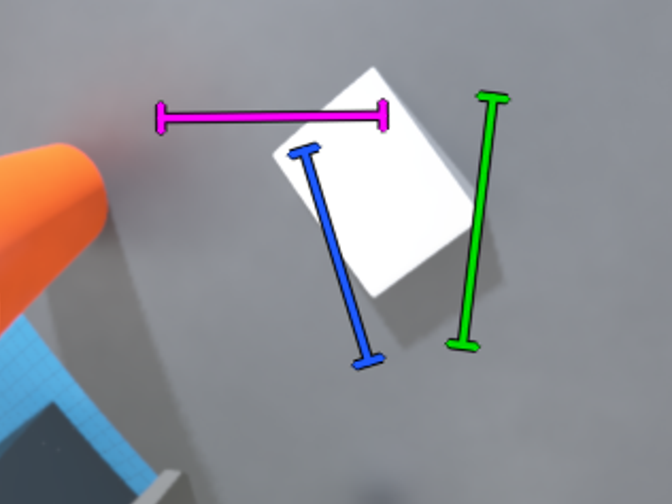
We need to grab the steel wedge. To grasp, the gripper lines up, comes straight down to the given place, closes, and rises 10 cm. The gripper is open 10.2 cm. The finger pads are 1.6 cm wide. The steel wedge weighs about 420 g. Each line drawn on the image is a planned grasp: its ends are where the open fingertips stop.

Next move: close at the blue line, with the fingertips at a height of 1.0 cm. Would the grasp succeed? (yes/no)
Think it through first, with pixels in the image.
Open fingertips: (304, 150) and (368, 361)
Way in: clear.
The fingers overlap it by 0.7 cm from their tips.
They meet a corner or a slope.
That's too steep for friction to hold.
Answer: no
